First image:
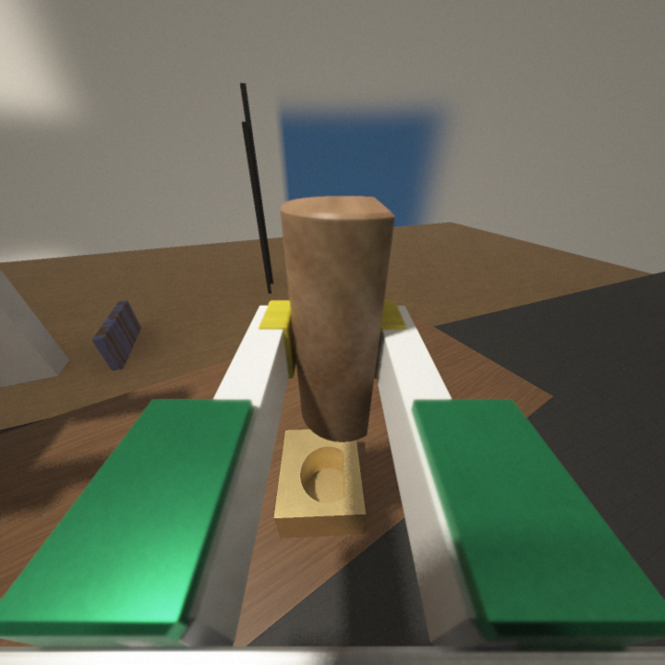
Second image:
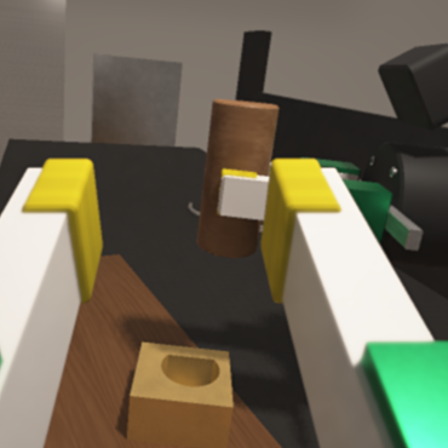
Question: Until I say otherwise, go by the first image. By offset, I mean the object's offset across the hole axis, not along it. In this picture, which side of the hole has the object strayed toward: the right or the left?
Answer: It has strayed toward the right.
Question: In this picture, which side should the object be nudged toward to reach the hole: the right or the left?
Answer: It should be nudged toward the left.
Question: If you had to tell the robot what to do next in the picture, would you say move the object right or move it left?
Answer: I'd say move it left.
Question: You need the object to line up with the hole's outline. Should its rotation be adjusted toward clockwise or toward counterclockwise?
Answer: It should be adjusted toward counterclockwise.
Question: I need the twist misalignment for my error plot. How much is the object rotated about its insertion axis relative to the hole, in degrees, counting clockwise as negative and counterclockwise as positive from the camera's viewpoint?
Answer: -2°
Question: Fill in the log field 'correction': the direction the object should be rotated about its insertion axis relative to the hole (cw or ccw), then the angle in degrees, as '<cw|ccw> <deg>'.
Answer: ccw 2
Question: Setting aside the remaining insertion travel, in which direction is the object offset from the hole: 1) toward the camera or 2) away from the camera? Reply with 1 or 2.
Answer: 1
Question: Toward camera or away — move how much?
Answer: 13.1 mm away from the camera.
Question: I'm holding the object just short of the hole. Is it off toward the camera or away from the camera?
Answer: It's off toward the camera.
